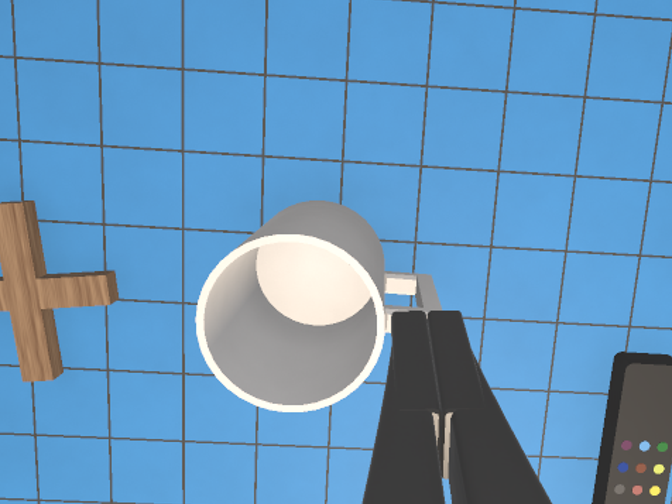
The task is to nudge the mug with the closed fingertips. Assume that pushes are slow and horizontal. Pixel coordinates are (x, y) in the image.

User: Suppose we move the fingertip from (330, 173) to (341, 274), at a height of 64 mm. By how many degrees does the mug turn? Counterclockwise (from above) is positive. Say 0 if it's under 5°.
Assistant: -8
